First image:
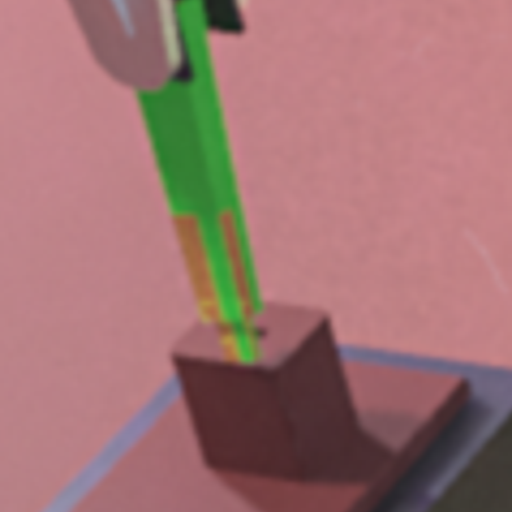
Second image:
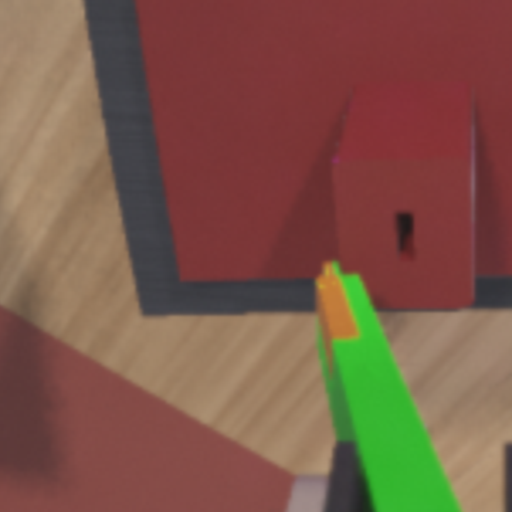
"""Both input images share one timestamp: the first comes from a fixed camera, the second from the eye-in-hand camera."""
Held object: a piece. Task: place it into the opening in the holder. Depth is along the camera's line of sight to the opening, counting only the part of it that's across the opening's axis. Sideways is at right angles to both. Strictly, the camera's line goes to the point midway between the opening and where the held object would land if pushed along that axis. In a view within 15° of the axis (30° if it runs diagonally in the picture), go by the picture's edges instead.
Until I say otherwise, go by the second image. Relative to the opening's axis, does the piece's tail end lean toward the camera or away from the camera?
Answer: toward
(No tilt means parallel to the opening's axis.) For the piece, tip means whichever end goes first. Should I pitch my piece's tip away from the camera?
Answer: No.
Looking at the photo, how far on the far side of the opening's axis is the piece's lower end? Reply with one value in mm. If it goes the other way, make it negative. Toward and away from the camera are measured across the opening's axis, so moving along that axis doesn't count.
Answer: +6
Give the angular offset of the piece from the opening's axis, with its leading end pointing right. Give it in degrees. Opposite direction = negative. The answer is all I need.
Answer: -12
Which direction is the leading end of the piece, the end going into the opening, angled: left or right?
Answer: left
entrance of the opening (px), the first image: x=248, y=331
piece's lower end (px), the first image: x=243, y=360
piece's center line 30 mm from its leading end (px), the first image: x=186, y=129
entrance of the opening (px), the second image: x=405, y=236
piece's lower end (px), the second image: x=329, y=286
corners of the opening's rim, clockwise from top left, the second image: x=394, y=212, x=412, y=211, x=415, y=260, x=397, y=260
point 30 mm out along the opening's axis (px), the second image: x=382, y=443
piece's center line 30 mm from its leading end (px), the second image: x=377, y=446
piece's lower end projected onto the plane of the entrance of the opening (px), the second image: x=331, y=277
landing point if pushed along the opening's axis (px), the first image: x=246, y=369
